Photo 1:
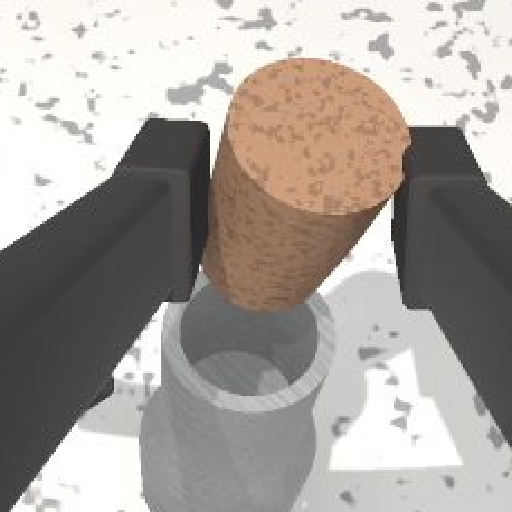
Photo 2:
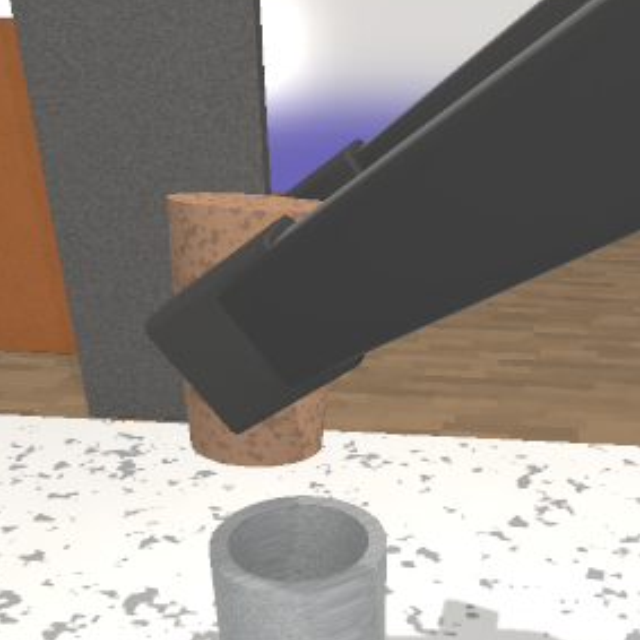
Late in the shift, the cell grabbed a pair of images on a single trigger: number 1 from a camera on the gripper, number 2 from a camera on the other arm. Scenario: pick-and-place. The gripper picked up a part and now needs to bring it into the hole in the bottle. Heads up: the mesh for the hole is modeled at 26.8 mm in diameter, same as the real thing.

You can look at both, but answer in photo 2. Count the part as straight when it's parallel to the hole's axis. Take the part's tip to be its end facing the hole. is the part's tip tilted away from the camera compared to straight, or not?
no

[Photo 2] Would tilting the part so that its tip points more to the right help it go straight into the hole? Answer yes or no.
yes

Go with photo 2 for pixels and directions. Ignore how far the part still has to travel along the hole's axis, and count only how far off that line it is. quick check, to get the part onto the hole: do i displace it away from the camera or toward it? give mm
toward the camera, 2.8 mm

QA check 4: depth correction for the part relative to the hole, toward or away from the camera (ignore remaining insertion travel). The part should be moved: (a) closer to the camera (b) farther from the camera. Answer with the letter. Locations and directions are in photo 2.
a

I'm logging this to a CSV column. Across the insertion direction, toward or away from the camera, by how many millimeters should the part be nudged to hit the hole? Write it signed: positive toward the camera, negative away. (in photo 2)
2.8

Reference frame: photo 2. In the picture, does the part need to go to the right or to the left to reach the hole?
It needs to go to the right.

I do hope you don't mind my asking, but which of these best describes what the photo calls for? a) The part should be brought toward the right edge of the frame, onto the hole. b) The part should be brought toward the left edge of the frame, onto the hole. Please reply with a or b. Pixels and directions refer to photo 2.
a
